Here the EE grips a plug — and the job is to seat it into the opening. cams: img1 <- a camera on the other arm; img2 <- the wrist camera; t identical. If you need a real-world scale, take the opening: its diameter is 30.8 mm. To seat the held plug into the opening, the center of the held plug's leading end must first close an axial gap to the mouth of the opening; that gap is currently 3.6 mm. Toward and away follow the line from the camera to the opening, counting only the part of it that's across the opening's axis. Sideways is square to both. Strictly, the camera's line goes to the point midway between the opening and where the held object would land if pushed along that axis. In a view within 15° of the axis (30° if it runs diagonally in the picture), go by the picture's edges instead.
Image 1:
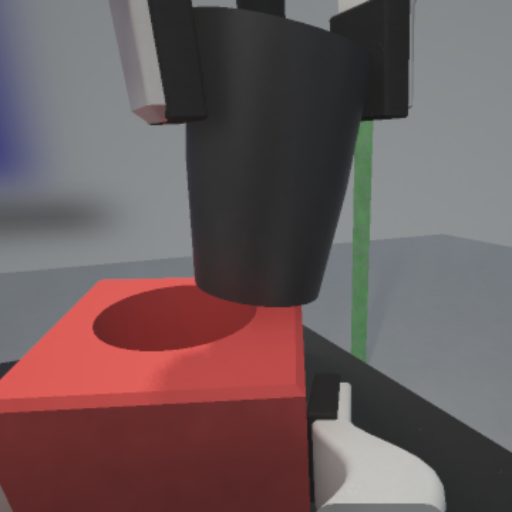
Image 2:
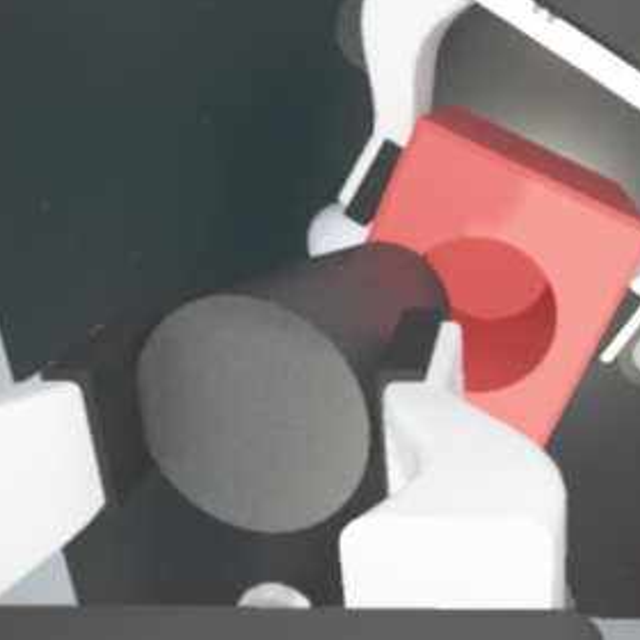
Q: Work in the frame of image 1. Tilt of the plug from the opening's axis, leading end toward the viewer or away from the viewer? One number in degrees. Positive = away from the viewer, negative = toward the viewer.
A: -3.2
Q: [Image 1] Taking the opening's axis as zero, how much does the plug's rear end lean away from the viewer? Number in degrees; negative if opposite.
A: 3.2
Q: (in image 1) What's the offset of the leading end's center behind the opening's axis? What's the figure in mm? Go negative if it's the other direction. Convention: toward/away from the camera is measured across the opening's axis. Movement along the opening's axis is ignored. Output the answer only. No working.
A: 2
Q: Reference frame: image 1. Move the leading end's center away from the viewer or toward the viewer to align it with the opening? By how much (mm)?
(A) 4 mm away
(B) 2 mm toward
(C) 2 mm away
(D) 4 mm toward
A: B
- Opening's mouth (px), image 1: [178, 313]
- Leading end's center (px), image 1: [258, 286]
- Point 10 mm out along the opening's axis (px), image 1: [169, 265]
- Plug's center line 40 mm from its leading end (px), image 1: [279, 69]
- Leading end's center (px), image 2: [384, 308]
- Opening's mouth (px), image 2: [475, 316]
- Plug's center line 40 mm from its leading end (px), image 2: [268, 402]
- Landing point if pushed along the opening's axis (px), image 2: [388, 302]
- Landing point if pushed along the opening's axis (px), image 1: [260, 301]
